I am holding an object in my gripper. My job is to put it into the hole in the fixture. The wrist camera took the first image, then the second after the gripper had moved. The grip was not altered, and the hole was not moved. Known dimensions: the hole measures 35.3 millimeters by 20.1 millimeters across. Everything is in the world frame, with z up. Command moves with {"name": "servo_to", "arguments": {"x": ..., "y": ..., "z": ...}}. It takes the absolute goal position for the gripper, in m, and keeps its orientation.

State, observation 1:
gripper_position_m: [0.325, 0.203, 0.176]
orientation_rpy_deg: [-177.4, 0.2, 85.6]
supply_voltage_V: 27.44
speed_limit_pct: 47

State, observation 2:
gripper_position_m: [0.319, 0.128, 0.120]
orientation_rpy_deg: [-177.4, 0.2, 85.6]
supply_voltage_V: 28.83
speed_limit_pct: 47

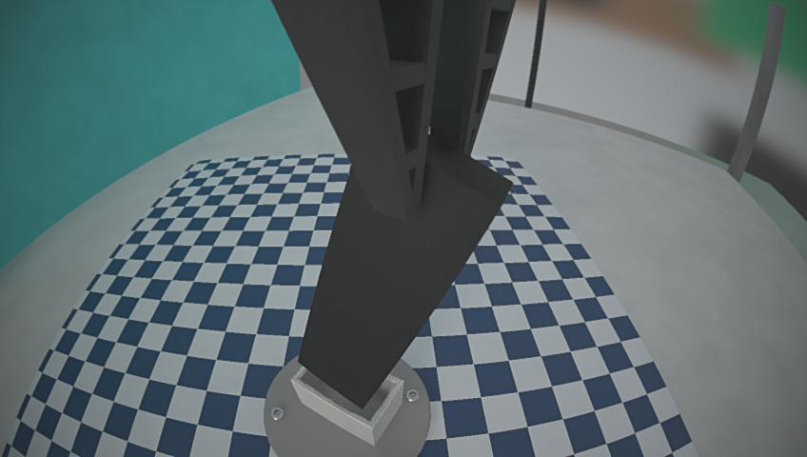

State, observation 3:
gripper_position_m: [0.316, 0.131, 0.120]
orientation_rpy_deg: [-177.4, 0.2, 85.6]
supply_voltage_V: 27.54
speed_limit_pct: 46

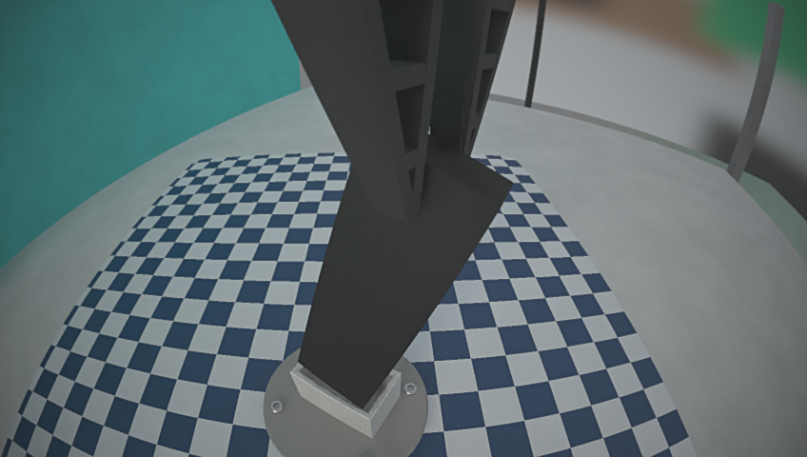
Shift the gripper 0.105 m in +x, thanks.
{"name": "servo_to", "arguments": {"x": 0.421, "y": 0.131, "z": 0.120}}

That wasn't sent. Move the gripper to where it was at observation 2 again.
{"name": "servo_to", "arguments": {"x": 0.319, "y": 0.128, "z": 0.120}}

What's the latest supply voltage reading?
27.54 V
